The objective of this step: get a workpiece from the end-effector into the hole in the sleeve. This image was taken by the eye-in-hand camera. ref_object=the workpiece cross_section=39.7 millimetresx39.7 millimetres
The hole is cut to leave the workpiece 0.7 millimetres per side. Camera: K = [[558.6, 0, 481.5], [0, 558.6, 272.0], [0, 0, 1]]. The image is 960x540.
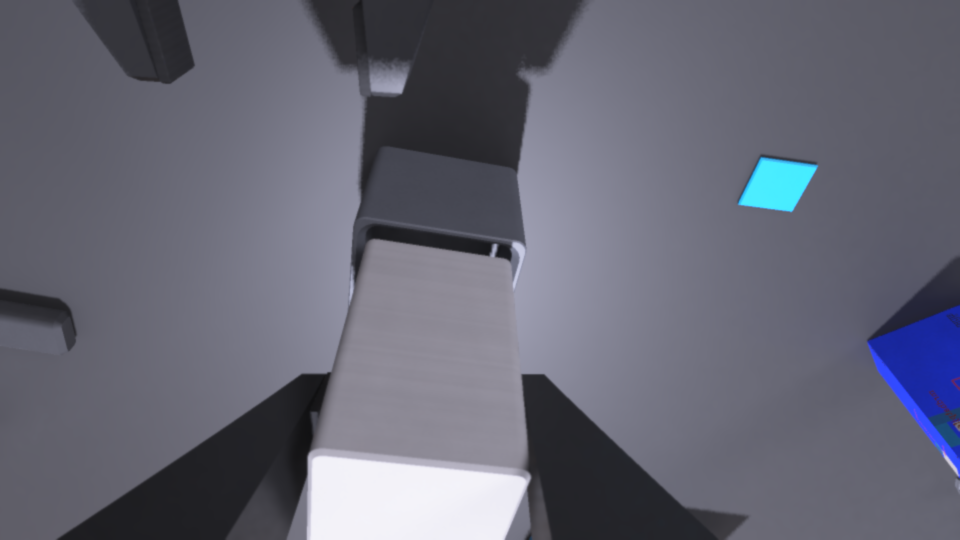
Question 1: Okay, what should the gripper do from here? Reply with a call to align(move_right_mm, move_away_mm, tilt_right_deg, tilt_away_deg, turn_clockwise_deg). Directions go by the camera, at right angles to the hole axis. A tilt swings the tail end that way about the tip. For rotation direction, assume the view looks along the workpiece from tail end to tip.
align(-0.1, 0.3, 0, 1, 0)
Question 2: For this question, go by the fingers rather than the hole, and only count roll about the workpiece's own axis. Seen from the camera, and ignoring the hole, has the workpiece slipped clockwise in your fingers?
Yes
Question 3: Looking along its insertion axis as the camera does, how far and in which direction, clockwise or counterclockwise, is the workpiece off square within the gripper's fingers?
It's 10° clockwise off square in the fingers.
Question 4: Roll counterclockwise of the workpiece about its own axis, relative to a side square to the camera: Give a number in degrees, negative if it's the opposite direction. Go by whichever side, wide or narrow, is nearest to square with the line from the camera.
-4
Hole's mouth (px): (431, 296)
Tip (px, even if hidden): (430, 302)
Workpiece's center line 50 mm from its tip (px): (417, 451)
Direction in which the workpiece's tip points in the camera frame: [-0.01, -0.60, 0.80]
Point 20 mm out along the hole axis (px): (426, 345)
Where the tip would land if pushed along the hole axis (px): (431, 295)
